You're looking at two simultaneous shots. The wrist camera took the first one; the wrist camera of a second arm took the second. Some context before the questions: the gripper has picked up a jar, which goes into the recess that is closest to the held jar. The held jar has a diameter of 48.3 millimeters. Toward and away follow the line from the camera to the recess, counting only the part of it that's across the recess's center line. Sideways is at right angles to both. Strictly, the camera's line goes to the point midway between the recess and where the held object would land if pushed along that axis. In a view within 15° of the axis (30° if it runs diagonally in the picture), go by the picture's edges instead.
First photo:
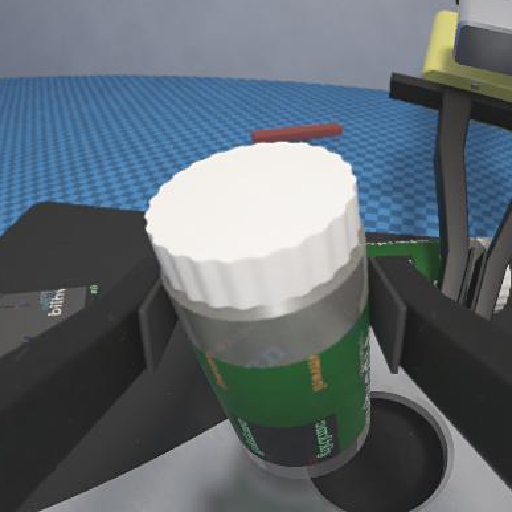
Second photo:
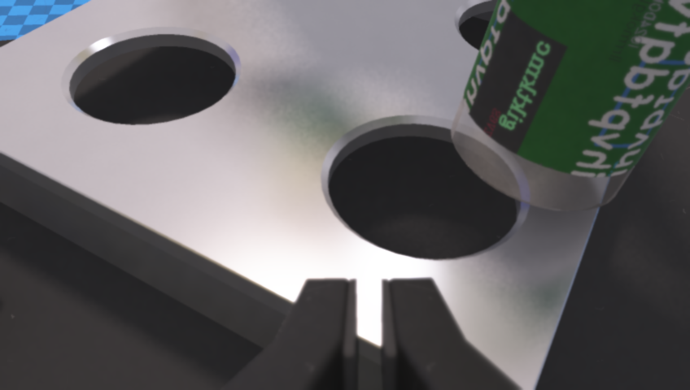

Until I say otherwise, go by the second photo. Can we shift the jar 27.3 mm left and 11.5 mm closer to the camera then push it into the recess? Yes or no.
No. Swing the jar's top 6.7 deg left and 6.9 deg closer to the camera, pivoting on its bottom. Then make that move, and slide it straight in.
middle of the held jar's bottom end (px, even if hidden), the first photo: [304, 421]
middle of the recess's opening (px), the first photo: [378, 447]
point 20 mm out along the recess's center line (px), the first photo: [389, 423]
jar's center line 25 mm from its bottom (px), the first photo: [295, 386]
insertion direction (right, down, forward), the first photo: [0.03, 0.85, 0.52]
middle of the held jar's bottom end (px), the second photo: [531, 157]
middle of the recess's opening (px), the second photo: [424, 178]
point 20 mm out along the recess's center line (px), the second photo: [434, 124]
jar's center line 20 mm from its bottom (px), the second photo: [561, 97]
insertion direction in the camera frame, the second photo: [-0.04, 0.70, 0.71]
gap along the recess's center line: 7.5 mm
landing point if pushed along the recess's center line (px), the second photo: [524, 176]
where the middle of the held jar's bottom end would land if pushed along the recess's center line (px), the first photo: [303, 430]
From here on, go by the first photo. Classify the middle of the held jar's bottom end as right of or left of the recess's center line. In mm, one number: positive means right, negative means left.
-29.6
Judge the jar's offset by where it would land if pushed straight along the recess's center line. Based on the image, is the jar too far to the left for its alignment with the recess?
Yes
